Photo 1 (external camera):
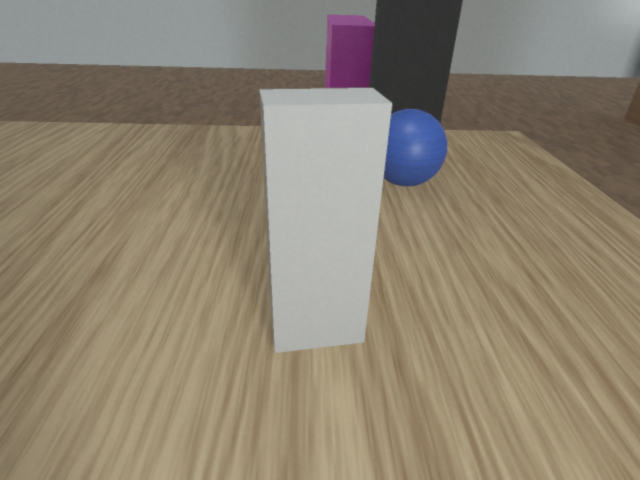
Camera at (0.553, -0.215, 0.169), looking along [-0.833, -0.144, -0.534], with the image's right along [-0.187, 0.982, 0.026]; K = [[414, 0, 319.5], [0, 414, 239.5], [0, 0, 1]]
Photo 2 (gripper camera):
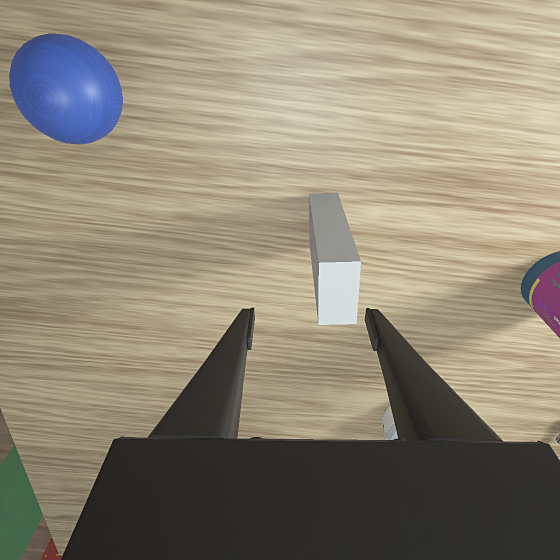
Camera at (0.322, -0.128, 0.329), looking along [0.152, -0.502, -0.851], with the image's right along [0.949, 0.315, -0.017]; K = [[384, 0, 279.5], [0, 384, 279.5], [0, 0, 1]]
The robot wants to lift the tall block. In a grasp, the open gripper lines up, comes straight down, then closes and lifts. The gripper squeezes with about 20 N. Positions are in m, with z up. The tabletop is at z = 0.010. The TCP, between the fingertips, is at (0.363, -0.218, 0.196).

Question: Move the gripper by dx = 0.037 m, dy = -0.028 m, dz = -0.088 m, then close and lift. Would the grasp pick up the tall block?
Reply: Yes.
